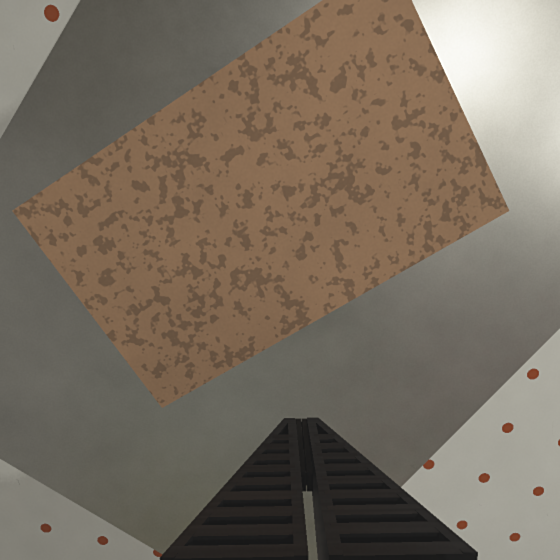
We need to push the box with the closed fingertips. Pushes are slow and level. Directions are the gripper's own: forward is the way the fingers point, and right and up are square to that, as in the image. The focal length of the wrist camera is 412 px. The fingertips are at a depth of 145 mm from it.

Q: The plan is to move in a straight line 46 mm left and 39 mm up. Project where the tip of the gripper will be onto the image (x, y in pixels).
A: (160, 321)

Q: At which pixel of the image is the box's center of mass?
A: (265, 201)

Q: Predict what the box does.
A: It slides, and turns clockwise by about 20° (seen from above).

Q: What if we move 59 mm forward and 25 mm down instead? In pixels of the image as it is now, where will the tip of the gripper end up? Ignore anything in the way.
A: (295, 400)

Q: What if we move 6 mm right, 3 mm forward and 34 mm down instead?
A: (316, 500)

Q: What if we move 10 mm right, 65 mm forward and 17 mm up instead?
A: (314, 317)

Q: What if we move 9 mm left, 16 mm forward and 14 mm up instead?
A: (274, 367)

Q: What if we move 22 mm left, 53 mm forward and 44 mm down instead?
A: (253, 442)

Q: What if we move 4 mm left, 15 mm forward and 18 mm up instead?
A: (288, 360)
